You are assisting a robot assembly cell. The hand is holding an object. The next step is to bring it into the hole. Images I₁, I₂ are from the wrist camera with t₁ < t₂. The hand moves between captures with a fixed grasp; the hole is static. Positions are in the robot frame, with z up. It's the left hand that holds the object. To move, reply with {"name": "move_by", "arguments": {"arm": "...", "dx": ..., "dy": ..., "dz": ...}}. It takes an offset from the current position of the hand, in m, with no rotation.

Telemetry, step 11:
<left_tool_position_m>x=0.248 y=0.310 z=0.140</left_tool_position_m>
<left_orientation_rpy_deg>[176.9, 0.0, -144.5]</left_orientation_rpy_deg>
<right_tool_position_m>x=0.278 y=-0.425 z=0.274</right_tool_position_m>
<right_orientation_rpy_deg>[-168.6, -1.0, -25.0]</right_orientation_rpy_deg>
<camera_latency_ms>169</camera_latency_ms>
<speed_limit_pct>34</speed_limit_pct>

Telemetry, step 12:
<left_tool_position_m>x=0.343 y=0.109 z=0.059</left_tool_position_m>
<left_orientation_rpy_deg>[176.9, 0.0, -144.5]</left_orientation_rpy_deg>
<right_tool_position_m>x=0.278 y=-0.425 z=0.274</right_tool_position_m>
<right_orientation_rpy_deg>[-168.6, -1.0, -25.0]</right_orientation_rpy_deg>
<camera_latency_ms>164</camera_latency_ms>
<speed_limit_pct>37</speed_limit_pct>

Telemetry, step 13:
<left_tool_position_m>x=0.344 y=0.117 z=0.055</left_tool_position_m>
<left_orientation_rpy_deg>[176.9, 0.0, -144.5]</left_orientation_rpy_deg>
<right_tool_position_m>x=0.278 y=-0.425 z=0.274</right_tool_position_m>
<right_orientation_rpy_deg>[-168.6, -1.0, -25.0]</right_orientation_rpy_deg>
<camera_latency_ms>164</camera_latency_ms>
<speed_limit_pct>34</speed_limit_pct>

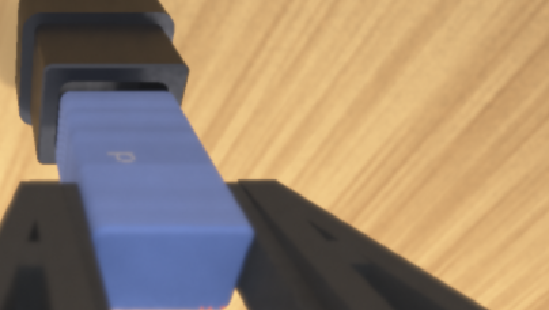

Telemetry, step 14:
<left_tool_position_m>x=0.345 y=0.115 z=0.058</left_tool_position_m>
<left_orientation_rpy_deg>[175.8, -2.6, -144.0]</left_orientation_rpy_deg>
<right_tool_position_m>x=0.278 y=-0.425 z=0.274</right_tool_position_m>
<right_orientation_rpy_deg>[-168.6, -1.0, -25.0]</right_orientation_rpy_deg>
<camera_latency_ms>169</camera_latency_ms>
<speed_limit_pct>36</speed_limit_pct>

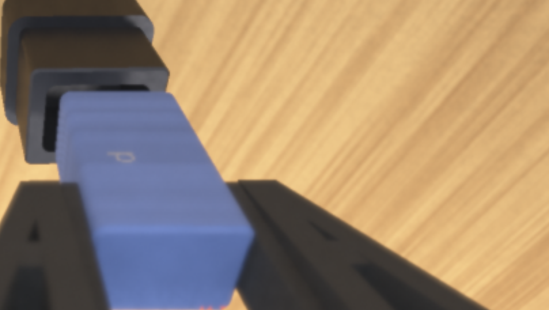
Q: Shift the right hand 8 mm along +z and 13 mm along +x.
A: {"name": "move_by", "arguments": {"arm": "right", "dx": 0.013, "dy": 0.000, "dz": 0.008}}
